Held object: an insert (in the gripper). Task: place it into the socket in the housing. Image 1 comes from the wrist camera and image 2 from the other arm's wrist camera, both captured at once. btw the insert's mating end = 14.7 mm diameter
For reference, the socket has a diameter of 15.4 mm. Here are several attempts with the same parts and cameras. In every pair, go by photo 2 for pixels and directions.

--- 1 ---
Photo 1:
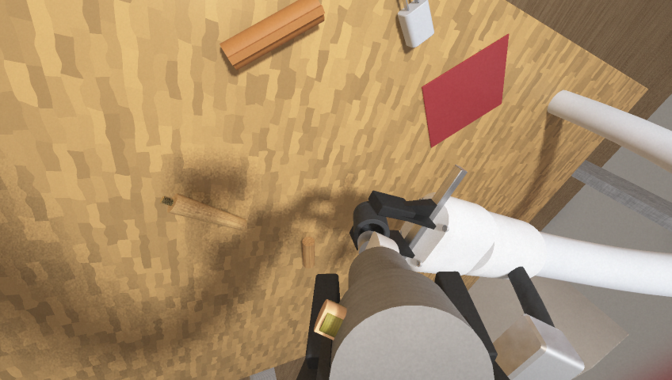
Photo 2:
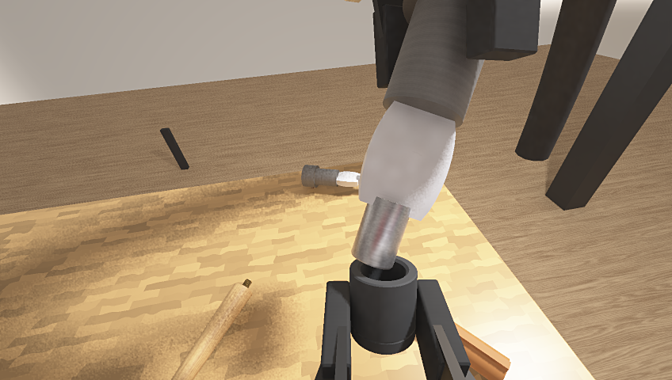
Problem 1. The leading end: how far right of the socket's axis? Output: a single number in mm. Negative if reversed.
-4.0
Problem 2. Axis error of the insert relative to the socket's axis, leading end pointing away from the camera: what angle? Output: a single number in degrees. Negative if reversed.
-11
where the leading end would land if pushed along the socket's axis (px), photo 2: x=371, y=267
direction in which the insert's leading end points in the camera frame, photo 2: [-0.32, 0.95, 0.02]

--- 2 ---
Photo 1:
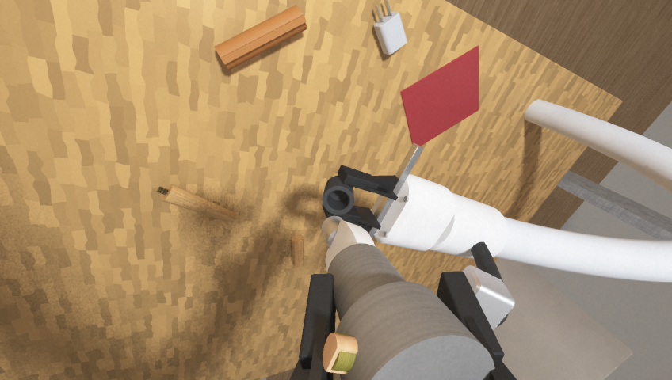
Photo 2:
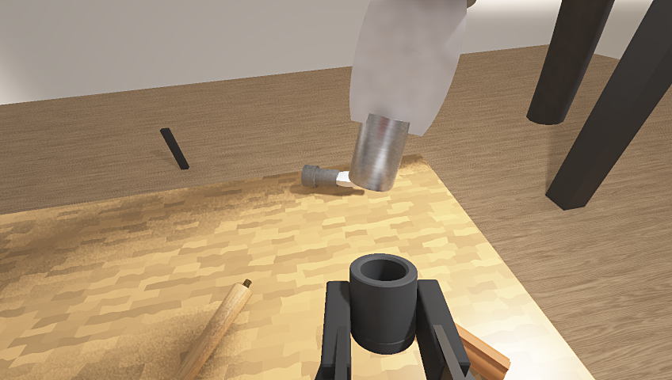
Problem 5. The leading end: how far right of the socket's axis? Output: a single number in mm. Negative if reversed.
-4.4
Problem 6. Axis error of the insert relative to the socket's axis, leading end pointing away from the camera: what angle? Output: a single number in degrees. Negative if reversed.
+9
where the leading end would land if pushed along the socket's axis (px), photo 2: x=369, y=267
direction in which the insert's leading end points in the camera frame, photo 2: [-0.21, 0.91, 0.35]

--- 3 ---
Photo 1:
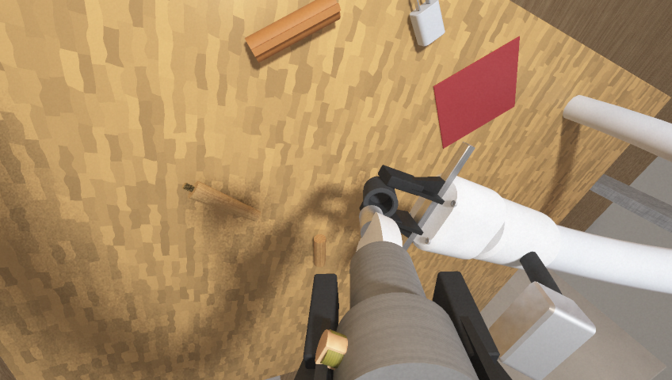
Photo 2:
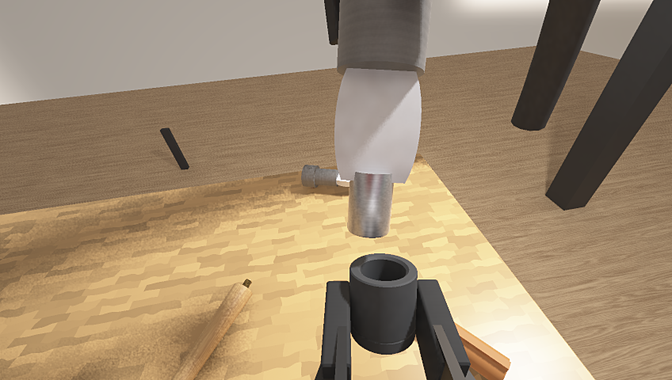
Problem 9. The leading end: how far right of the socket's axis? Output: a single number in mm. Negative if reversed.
-5.2
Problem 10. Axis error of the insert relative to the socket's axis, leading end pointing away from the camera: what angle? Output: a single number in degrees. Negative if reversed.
+1
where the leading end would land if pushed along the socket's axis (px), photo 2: x=367, y=260
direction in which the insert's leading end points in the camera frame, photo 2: [-0.05, 0.98, 0.20]

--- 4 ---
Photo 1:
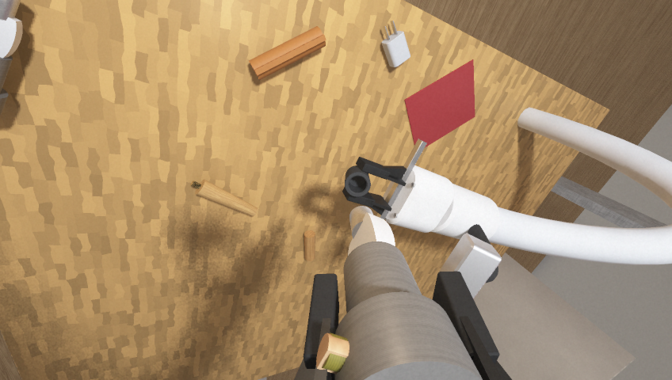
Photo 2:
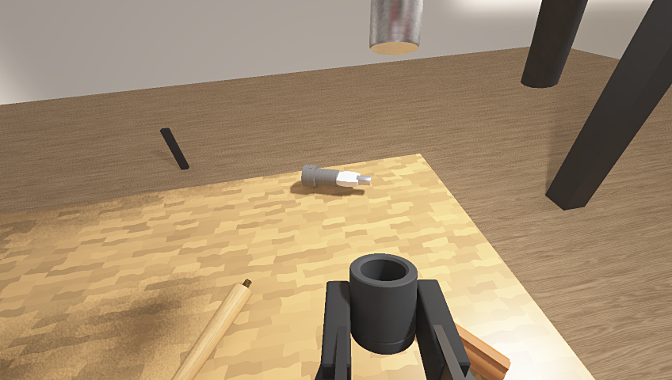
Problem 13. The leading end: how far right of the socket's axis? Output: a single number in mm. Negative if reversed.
+2.4
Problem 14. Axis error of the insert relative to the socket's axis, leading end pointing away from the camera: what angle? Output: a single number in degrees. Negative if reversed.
+3
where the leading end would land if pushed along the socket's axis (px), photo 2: x=390, y=265
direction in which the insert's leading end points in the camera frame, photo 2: [-0.02, 0.97, 0.23]

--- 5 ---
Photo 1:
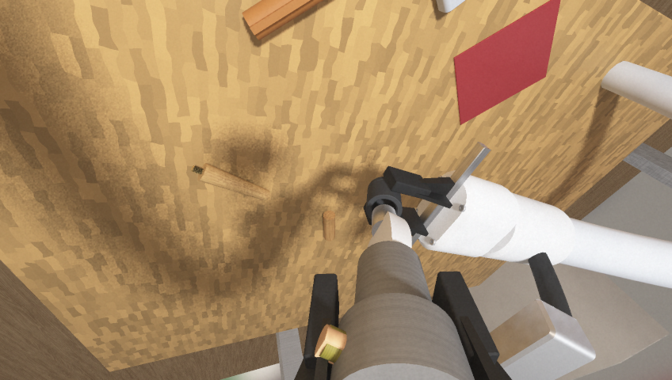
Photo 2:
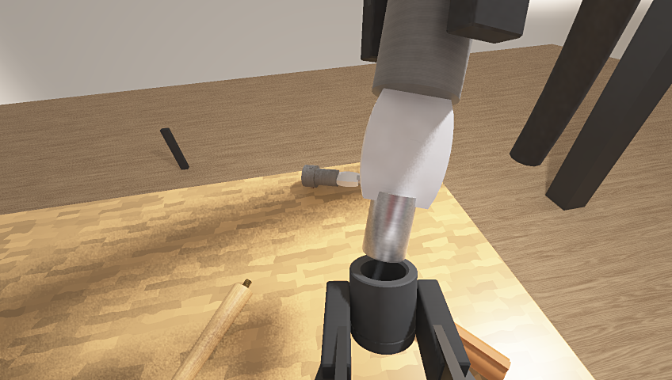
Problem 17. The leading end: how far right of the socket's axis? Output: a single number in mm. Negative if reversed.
0.0
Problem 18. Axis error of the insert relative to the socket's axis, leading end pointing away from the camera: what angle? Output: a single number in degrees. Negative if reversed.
-5
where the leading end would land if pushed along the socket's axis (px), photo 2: x=382, y=267
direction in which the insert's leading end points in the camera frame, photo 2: [-0.17, 0.98, 0.12]
